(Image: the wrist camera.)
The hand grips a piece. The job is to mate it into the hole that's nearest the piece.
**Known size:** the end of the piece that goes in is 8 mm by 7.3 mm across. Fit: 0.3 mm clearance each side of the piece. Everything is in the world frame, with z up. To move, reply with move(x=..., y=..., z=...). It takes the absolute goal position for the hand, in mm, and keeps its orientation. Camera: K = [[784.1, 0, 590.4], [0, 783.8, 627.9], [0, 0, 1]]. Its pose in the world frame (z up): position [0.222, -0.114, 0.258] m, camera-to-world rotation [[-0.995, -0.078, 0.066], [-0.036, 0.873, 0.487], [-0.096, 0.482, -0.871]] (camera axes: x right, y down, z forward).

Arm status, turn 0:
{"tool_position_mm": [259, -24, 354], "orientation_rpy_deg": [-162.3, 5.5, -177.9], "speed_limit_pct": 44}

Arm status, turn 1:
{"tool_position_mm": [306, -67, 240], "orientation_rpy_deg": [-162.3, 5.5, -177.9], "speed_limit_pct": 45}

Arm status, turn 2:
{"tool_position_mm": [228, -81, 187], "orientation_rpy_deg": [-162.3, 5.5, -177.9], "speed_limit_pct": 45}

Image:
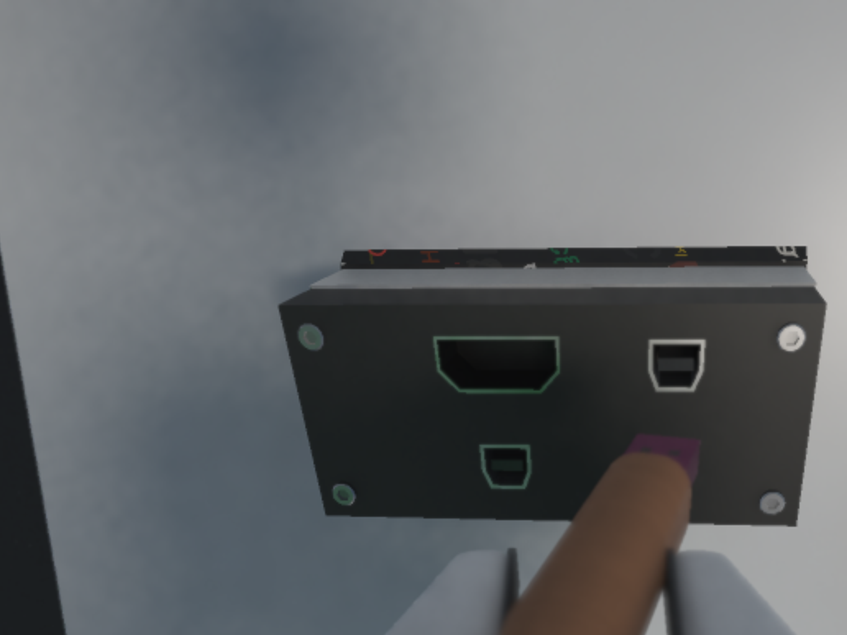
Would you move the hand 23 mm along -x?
move(x=205, y=-81, z=187)
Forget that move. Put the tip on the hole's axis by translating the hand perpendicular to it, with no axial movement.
move(x=227, y=-80, z=187)
